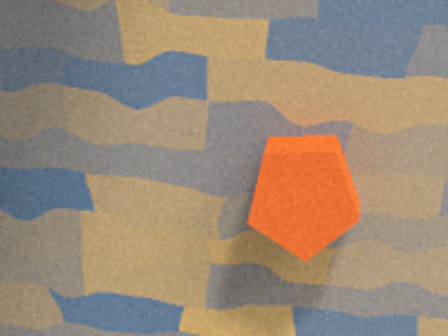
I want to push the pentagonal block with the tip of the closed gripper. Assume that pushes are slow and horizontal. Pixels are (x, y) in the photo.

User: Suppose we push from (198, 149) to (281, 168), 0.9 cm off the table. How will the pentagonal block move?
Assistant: It slides, and turns clockwise by about 30° (seen from above).
